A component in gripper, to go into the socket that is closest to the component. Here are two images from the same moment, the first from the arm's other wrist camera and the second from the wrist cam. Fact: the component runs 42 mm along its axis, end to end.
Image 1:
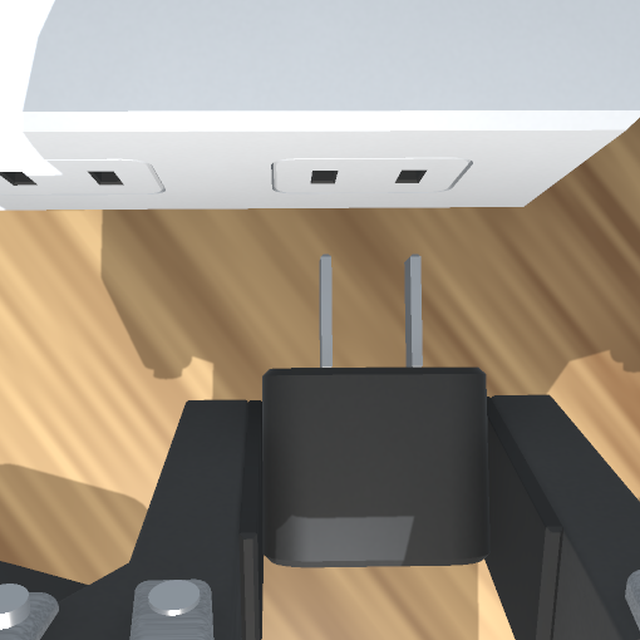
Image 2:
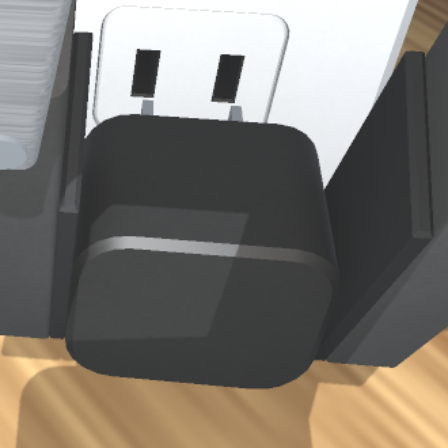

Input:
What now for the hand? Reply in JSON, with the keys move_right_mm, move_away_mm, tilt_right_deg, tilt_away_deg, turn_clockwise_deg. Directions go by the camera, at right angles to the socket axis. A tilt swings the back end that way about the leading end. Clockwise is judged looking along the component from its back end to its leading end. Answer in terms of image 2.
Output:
{"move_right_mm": 0.0, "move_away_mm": 0.2, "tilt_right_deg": 0, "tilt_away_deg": 0, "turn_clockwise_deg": 0}
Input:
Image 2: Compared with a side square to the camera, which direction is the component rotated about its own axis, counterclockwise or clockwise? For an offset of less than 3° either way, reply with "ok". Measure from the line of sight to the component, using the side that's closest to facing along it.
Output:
clockwise
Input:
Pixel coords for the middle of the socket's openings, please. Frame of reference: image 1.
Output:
(367, 177)
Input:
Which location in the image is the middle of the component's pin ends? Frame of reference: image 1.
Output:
(368, 257)
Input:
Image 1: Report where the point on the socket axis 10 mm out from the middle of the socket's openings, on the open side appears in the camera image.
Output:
(368, 244)
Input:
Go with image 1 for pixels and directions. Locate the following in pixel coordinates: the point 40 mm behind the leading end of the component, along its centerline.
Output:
(372, 537)
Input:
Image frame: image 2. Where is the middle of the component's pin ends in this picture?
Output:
(188, 119)
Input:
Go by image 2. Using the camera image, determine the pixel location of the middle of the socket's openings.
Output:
(186, 76)
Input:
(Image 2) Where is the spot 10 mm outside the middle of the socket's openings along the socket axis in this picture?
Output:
(188, 113)
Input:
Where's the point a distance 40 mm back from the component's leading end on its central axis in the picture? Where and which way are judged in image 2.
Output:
(195, 311)
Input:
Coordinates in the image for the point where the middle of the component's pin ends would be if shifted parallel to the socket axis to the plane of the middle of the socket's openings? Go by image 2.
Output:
(186, 75)
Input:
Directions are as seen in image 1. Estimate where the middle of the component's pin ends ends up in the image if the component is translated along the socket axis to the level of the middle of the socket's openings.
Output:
(367, 176)
